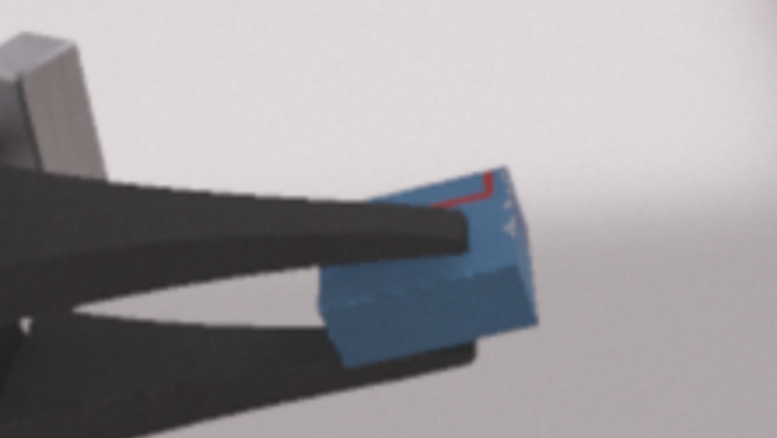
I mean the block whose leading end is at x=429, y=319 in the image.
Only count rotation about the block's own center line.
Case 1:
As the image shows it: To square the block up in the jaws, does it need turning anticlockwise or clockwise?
Clockwise
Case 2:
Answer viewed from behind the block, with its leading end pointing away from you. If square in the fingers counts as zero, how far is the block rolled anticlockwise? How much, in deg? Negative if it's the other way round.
-11.8
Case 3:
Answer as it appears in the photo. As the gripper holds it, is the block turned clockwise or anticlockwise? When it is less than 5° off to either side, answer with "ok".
Anticlockwise
